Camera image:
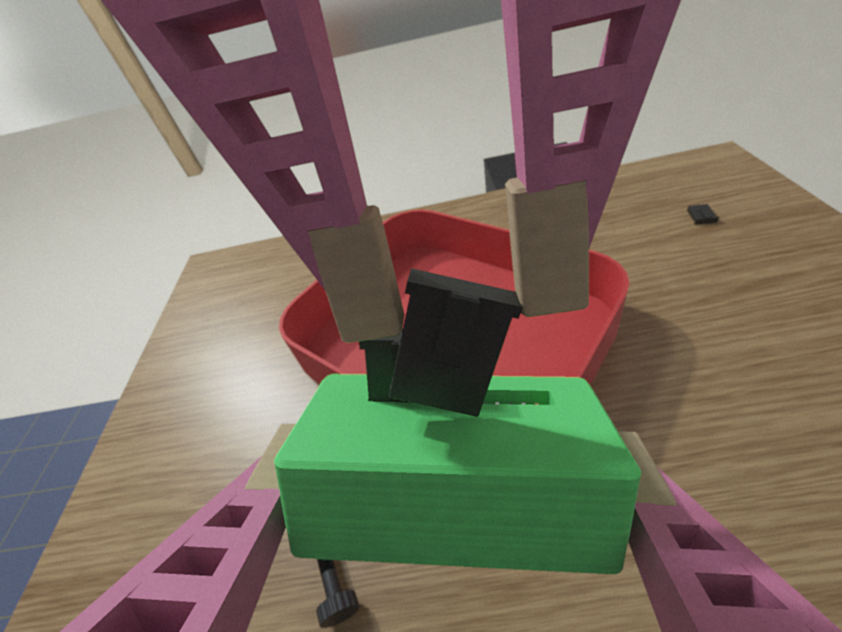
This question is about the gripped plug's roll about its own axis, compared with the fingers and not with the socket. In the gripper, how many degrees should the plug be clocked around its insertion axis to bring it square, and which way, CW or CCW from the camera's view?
2° CCW
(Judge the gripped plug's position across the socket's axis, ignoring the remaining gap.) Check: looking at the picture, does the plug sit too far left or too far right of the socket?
Too far left
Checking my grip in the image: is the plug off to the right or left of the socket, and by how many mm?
Left, 14 mm
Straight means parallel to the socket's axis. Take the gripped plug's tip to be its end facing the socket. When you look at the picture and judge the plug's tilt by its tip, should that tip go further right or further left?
The tip should go further right.
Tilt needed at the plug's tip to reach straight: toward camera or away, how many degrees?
Toward, 6°
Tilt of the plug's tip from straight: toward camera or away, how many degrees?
Away, 6°
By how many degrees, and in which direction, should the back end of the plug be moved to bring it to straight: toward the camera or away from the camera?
6°, away from the camera
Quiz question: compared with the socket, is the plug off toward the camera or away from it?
Toward it
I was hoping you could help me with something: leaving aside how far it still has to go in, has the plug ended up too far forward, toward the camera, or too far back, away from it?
forward
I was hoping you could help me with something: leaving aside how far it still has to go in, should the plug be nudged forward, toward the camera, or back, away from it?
back
